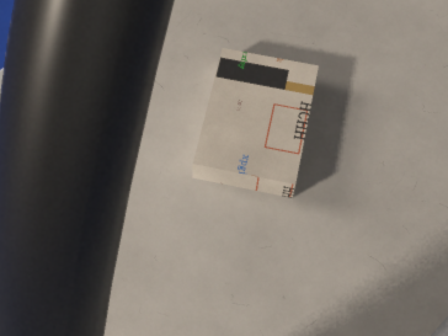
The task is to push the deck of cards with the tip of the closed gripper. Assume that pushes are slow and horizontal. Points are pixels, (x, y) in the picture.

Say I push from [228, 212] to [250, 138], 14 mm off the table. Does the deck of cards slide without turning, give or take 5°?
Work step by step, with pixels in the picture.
In the picture, it goes mostly up.
The center of mass is at [256, 120].
The push's line passes through the center of mass.
Pushing up, through the center of mass, slides it with almost no turn.
Answer: Yes
